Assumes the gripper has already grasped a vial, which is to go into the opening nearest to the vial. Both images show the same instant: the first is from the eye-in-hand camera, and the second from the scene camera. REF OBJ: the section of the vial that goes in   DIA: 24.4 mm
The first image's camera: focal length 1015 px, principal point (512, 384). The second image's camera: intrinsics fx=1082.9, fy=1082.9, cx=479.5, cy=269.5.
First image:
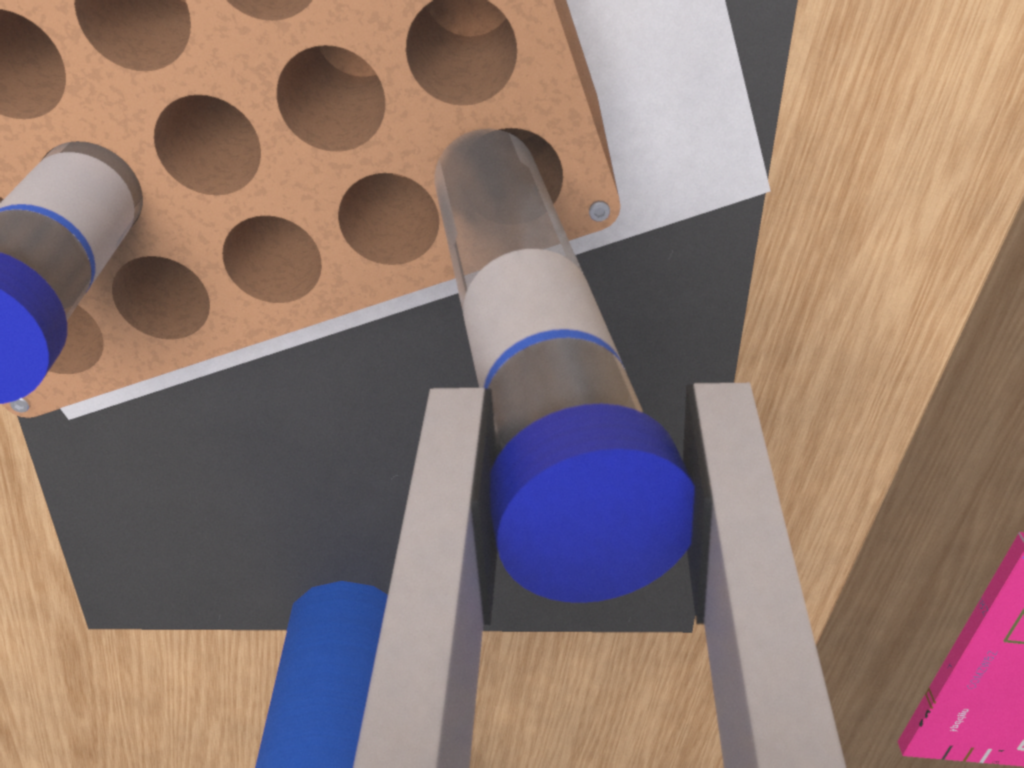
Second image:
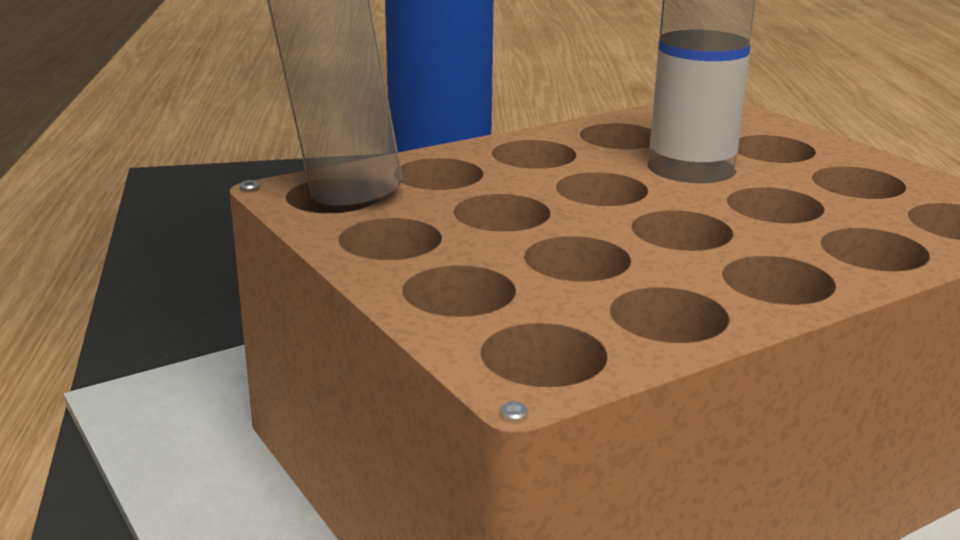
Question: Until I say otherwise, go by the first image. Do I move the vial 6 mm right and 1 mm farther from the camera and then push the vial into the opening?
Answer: No. Swing the vial's back end 9° left, pivoting on its leading end. Then make that move, and guide it straight in.
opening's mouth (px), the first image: (511, 177)
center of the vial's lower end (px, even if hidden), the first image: (484, 176)
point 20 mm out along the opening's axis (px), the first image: (511, 213)
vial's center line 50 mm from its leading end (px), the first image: (518, 278)
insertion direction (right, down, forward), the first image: [0.00, -0.57, 0.82]
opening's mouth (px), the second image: (333, 195)
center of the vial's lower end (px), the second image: (357, 189)
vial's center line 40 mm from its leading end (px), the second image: (327, 41)
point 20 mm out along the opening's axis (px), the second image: (329, 122)
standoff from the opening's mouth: 2 mm
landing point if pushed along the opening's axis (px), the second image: (357, 195)
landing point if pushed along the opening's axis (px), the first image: (485, 173)
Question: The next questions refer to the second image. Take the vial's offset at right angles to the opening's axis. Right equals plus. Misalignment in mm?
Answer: 6 mm
